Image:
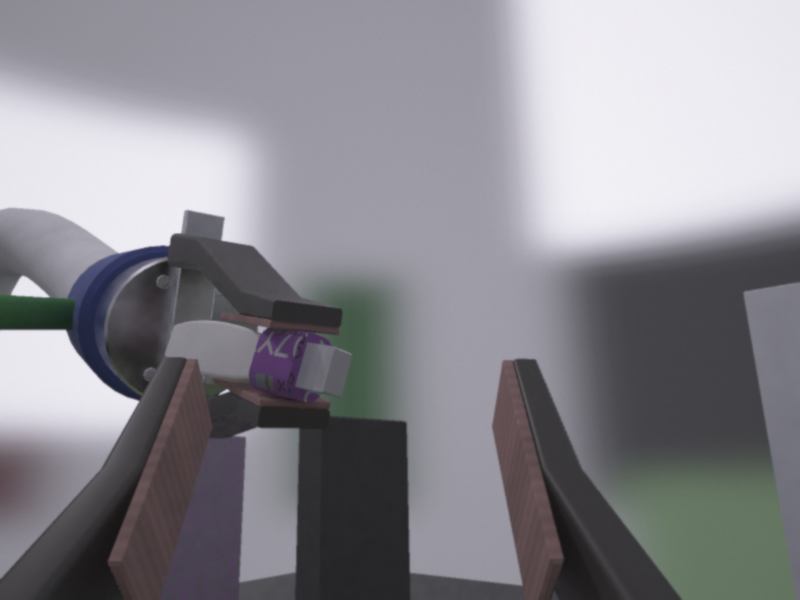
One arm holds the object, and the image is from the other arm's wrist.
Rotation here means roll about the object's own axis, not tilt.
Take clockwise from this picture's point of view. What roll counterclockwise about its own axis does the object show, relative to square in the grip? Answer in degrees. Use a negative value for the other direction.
-12
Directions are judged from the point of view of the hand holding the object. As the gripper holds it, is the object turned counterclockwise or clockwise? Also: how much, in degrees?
12° counterclockwise
